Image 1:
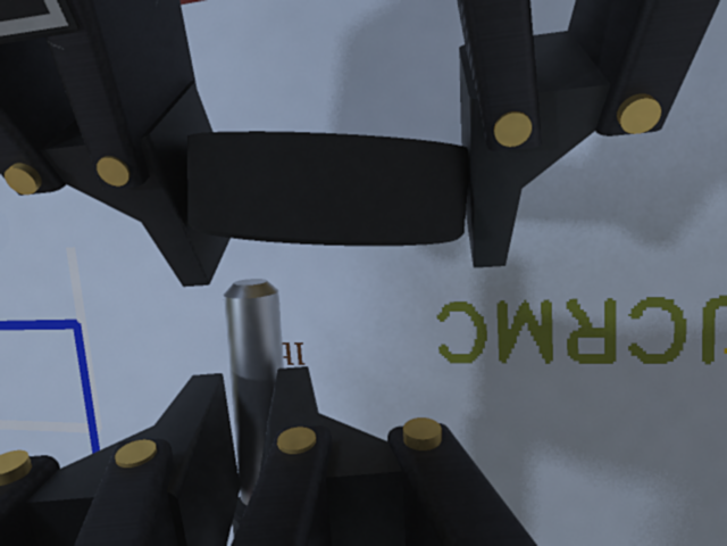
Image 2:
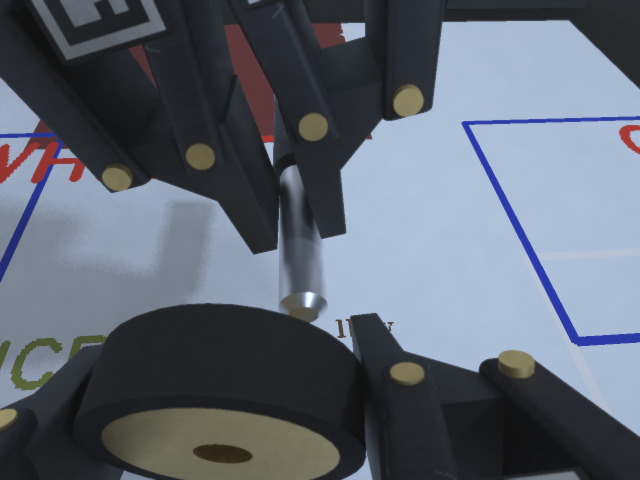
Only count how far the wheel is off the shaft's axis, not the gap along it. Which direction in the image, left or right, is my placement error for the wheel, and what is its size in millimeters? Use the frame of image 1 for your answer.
Right, 13.5 mm
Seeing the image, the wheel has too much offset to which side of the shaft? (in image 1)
The right
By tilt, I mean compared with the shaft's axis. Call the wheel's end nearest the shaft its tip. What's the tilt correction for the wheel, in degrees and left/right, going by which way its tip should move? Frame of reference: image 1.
4.7° right
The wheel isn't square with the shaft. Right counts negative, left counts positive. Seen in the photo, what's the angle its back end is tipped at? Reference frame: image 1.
-4.7°
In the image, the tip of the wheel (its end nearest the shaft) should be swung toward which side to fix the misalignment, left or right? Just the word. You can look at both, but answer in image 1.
right
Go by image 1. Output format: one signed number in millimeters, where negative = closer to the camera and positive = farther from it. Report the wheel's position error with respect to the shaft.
0.9
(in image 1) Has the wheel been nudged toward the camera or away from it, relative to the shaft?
Away from it
